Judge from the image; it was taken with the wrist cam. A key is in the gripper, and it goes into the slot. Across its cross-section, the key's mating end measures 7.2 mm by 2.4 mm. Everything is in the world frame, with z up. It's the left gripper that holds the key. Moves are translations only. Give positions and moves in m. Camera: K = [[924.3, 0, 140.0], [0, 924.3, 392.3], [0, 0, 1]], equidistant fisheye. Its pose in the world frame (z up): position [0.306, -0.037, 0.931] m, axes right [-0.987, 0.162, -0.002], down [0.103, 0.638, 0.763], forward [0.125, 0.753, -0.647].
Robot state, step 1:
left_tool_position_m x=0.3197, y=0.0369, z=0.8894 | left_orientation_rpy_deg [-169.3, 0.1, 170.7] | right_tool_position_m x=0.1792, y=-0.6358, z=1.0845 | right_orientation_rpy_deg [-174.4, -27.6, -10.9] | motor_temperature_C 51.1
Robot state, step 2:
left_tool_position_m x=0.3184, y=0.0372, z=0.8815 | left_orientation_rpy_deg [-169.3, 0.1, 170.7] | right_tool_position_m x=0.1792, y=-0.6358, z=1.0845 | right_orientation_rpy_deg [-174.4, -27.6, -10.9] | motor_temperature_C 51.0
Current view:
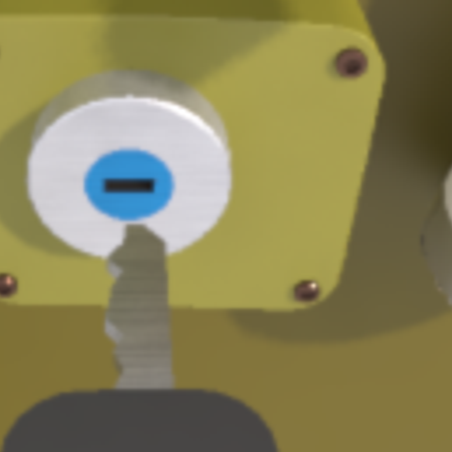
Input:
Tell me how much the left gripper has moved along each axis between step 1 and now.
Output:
x=-0.0013, y=0.0003, z=-0.0079
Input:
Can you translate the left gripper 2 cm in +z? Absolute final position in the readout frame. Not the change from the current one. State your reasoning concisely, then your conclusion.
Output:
Now at x=0.3184, y=0.0372, z=0.8815
Move by x=0.0000, y=0.0000, z=0.0200
x: 0.3184 + 0.0000 = 0.3184
y: 0.0372 + 0.0000 = 0.0372
z: 0.8815 + 0.0200 = 0.9015
Answer: x=0.3184, y=0.0372, z=0.9015
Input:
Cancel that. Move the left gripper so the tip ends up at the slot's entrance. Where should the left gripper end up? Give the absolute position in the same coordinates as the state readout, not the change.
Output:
x=0.3210, y=0.0471, z=0.8587
